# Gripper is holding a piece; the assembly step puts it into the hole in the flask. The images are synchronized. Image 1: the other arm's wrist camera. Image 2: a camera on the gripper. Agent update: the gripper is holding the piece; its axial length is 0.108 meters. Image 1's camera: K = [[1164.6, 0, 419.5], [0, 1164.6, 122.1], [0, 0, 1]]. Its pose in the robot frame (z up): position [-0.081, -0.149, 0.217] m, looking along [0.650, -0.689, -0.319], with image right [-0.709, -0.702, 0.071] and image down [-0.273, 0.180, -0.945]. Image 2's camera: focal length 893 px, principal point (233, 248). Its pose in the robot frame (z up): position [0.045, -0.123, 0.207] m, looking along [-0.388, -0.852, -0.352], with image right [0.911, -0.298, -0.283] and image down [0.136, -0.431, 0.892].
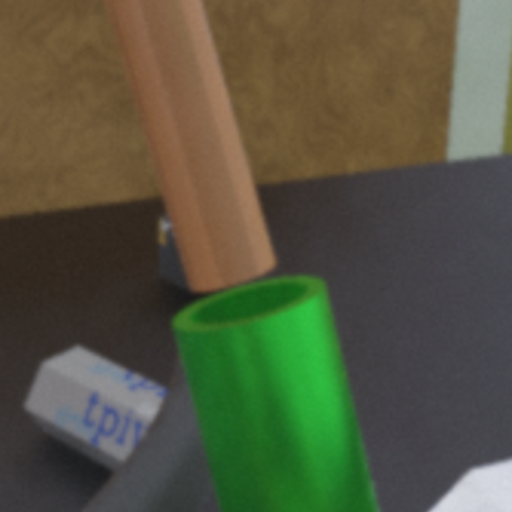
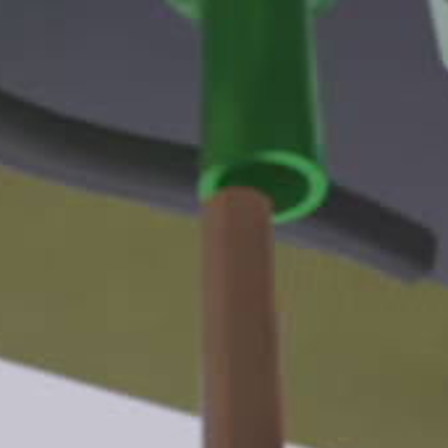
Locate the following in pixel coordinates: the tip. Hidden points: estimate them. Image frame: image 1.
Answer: (233, 274)
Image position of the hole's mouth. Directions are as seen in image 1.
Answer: (249, 302)
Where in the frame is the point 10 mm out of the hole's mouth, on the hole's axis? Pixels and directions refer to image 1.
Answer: (226, 209)
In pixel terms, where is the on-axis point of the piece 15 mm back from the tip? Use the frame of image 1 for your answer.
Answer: (191, 130)
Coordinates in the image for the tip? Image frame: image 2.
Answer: (235, 209)
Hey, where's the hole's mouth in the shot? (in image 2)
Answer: (262, 189)
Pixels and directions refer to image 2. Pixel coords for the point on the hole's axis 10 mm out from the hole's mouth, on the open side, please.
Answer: (265, 258)
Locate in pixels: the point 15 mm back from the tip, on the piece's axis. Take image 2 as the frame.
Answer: (238, 317)
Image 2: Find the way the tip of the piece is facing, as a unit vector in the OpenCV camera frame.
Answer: [-0.02, -0.84, 0.55]
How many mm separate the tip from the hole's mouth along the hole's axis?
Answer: 4.1 mm
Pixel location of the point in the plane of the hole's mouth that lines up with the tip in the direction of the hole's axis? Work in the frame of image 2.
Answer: (235, 181)
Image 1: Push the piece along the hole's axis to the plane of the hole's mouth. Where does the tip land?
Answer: (242, 313)
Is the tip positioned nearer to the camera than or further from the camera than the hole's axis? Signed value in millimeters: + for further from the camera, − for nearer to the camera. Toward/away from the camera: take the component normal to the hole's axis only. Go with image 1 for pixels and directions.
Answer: -3.8
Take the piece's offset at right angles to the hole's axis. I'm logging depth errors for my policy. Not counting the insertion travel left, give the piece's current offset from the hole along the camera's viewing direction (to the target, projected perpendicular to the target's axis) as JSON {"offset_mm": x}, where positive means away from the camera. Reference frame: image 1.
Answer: {"offset_mm": -3.8}
